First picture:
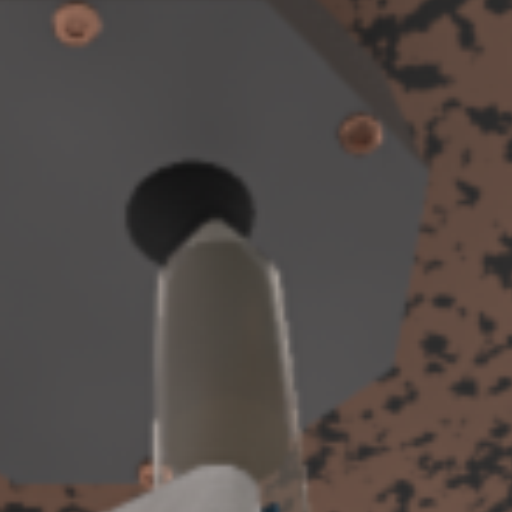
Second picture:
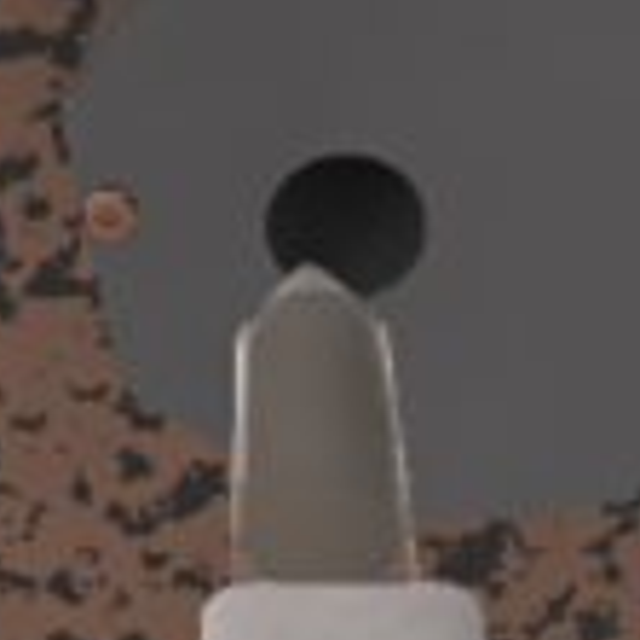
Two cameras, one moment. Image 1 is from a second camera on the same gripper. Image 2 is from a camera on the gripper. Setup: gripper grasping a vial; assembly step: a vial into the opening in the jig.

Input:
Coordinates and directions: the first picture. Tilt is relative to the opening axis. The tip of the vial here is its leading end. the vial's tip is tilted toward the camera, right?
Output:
no
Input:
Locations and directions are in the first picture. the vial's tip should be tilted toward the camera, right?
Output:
yes
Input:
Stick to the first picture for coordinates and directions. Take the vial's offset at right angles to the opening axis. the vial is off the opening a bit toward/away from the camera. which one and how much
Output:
toward, 3.8 mm
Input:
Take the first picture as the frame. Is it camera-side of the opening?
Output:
Yes.
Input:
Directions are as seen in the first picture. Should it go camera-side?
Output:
No.
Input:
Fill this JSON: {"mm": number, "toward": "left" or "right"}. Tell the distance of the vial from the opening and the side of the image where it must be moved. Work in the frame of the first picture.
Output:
{"mm": 3.7, "toward": "left"}
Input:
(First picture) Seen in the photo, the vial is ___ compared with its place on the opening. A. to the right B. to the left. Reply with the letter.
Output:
A
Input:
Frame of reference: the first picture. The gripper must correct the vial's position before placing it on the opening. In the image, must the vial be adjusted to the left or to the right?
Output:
To the left
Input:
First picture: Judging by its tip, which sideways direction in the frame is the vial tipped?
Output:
Right
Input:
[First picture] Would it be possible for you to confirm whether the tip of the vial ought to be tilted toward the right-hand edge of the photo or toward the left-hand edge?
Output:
It ought to be tilted toward the left-hand edge.
